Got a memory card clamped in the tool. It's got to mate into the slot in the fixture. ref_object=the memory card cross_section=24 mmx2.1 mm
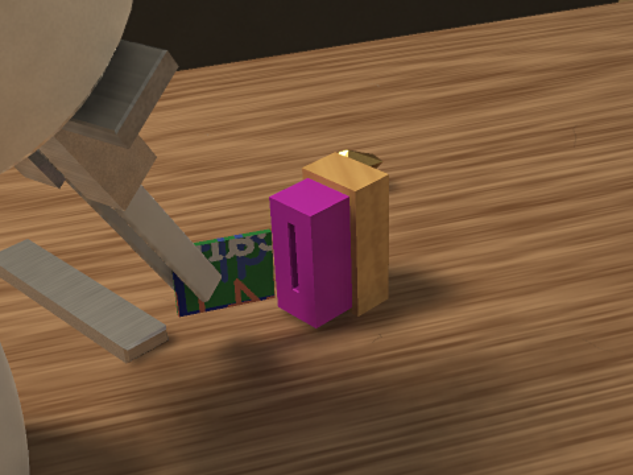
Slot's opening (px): (293, 258)
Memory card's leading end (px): (272, 264)
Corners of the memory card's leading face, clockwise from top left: (269, 228), (271, 231), (275, 297), (273, 294)
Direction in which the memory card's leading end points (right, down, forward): [0.95, -0.22, 0.23]
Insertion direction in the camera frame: [0.72, -0.47, 0.50]
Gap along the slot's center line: 8.9 mm
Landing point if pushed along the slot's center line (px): (293, 253)
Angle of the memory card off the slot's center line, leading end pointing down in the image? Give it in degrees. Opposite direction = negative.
16
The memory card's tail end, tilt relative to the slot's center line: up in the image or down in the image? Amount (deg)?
16° up
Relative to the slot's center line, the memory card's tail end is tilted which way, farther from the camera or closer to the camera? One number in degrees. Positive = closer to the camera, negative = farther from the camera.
-19
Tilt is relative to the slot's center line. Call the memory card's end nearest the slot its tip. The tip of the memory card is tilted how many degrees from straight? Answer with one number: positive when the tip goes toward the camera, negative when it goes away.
+19°
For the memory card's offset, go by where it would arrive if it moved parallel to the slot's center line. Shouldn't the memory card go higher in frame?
No
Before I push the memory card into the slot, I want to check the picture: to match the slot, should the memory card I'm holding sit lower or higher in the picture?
lower
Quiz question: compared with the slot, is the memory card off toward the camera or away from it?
Toward it
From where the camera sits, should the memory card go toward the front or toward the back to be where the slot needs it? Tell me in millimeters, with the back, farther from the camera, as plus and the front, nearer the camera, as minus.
+1.3 mm
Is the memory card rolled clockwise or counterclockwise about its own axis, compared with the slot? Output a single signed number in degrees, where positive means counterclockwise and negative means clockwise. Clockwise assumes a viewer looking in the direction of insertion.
0
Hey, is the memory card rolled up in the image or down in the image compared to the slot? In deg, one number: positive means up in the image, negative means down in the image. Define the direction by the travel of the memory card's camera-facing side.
0
